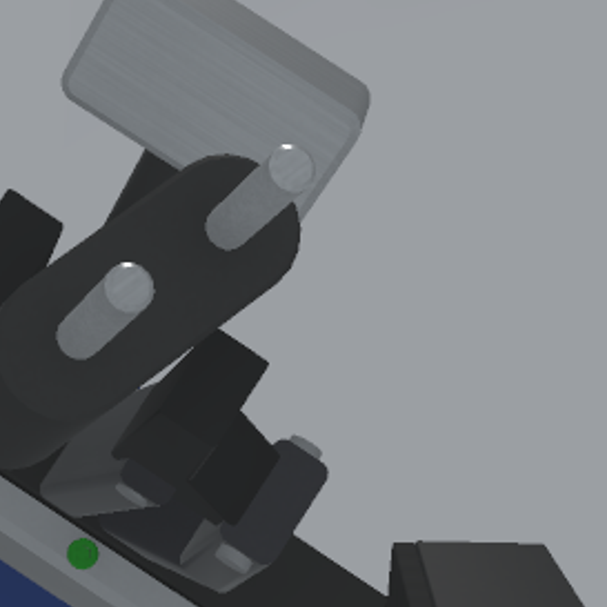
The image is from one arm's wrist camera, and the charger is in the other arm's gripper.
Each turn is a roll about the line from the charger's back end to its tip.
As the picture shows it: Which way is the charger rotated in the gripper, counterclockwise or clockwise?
Clockwise
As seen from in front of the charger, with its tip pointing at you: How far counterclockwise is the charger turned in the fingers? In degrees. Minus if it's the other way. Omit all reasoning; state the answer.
-18.8
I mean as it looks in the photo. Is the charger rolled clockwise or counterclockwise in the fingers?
Clockwise
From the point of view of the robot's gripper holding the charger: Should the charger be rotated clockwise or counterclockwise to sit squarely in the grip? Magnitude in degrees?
Clockwise, 18.8 degrees
